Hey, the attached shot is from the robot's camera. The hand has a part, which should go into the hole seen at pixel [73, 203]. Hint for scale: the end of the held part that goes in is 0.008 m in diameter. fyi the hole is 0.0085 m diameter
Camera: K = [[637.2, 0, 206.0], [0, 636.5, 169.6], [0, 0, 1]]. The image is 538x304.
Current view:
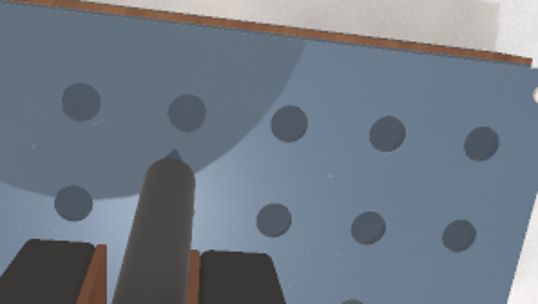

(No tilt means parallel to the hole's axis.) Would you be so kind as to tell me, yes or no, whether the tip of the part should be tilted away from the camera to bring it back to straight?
Yes
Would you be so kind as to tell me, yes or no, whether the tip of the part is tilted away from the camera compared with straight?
No
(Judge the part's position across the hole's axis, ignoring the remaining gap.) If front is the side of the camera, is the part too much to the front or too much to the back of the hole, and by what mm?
Too much to the front, 14.6 mm.
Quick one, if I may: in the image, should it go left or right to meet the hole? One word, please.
left
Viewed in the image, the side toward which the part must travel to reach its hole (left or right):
Left
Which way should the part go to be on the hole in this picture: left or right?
left
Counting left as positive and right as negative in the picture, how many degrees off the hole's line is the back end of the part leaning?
5°
